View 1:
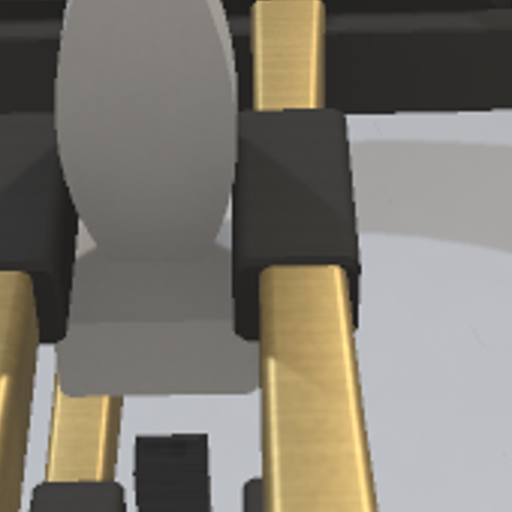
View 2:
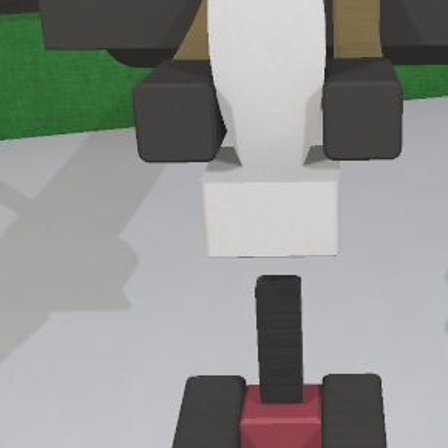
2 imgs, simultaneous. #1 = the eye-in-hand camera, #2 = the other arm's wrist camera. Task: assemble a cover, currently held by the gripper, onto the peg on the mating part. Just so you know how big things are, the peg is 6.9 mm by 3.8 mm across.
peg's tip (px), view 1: [170, 447]
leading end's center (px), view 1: [162, 323]
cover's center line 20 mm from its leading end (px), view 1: [152, 177]
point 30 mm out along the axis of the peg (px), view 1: [154, 236]
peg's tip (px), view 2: [278, 277]
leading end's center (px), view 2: [276, 234]
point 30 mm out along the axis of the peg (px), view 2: [271, 86]
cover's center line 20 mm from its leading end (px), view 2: [271, 96]
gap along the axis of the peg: 10.2 mm
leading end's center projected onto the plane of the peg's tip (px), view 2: [279, 297]
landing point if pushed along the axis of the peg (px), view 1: [167, 388]
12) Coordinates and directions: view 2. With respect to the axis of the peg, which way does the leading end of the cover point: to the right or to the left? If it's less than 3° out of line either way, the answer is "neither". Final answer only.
neither
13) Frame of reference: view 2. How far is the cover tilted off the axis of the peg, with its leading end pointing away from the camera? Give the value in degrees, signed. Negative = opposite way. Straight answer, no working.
0
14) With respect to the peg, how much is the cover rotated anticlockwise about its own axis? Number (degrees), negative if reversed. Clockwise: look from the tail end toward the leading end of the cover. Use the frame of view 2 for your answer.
0
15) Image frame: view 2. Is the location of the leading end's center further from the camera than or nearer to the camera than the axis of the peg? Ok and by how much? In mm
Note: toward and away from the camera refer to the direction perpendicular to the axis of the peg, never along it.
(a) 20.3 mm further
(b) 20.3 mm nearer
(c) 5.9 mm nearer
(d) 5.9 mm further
c
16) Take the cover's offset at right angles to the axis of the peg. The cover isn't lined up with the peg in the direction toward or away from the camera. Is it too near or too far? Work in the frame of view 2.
Too near
